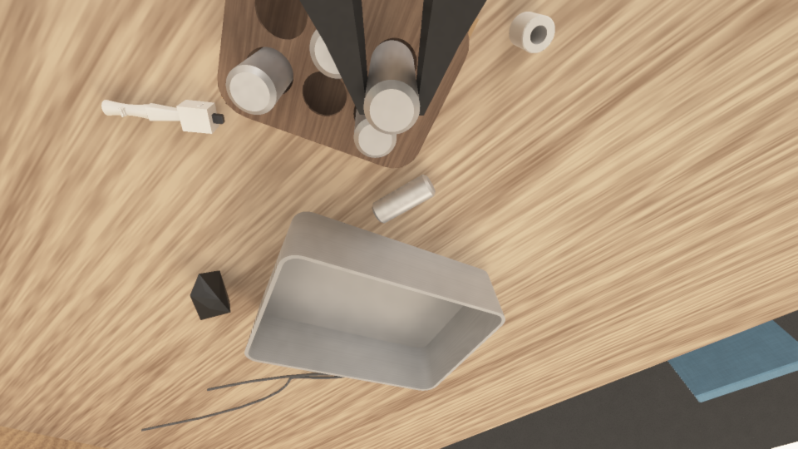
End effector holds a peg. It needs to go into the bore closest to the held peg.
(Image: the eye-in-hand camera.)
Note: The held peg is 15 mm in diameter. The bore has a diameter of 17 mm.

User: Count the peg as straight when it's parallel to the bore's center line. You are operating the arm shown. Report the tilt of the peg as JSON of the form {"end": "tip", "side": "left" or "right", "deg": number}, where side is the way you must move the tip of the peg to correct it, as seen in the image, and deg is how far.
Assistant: {"end": "tip", "side": "left", "deg": 3}
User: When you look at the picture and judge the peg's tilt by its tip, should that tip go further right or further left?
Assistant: The tip should go further left.
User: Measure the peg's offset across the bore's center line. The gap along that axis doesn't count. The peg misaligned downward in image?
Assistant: No
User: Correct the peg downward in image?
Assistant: Yes
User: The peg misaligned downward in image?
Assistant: No
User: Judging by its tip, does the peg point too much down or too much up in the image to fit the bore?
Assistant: up
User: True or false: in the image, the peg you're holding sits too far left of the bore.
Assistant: True
